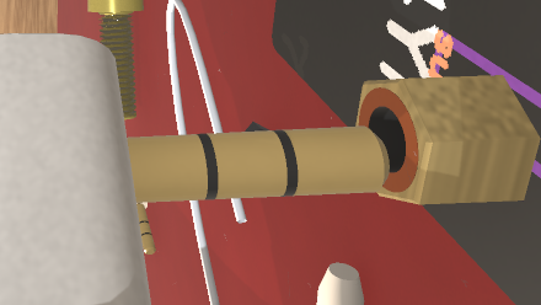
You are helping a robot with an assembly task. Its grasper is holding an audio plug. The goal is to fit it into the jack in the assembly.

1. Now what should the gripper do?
Swing the audio plug's back end 4° to the near side, pivoting on its leading end. Move the audio plug 1.9 mm toward the top of the picture and 5.4 mm to the far side. Then guide it straight in.
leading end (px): (377, 158)
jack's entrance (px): (386, 139)
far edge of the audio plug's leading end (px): (367, 158)
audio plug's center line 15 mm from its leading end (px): (224, 165)
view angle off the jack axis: 61°
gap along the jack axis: 4.3 mm
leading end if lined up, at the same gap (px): (347, 140)
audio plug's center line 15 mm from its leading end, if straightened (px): (227, 164)
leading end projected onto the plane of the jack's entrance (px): (420, 156)
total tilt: 4°
